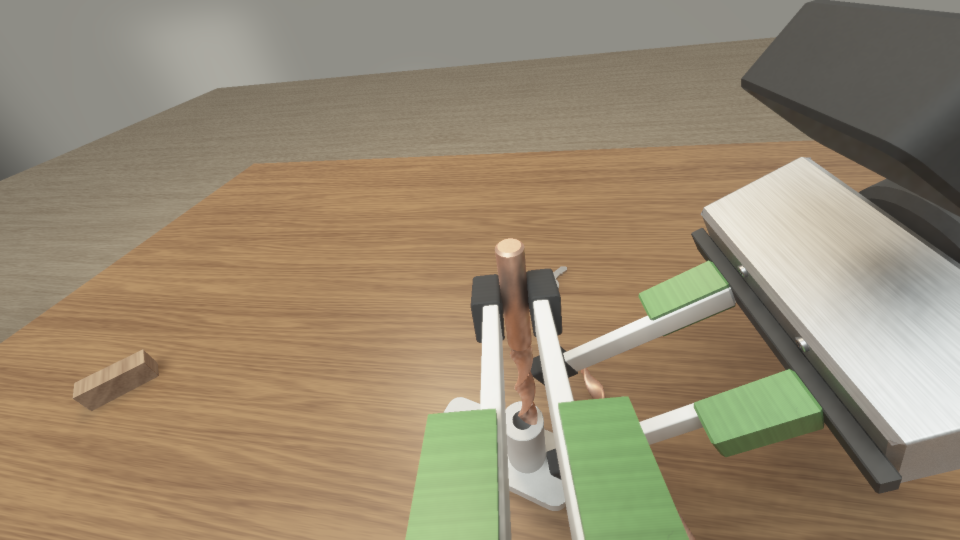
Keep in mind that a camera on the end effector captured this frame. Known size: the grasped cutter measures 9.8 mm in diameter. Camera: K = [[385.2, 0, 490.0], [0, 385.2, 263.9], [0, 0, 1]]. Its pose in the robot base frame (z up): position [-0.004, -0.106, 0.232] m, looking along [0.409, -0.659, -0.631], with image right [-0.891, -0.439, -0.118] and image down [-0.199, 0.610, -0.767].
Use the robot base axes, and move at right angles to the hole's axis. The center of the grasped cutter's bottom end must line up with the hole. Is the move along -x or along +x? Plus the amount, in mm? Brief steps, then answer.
Move right ≈ -2.9 mm, along [-0.88, -0.48, 0.00]
Move to the far side ≈ 0.1 mm, along [0.48, -0.88, 0.00]
x: -2.9 × -0.88 + 0.1 × 0.48 = 2.6 mm
Answer: +x, 2.6 mm

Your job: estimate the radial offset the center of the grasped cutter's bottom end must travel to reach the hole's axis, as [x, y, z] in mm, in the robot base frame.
[2.6, 1.3, 0.0]

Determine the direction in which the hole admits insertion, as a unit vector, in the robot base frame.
[0.00, 0.00, -1.00]

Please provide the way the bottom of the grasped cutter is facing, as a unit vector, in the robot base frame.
[0.00, 0.00, -1.00]
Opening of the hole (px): (522, 419)
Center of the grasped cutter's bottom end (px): (528, 419)
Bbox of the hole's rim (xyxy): [512, 410, 532, 429]
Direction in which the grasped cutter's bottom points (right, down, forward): [0.12, 0.77, 0.63]

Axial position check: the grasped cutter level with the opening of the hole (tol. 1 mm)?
Yes
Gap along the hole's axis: 0.1 mm
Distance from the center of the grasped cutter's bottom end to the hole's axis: 2.9 mm
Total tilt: 0 degrees
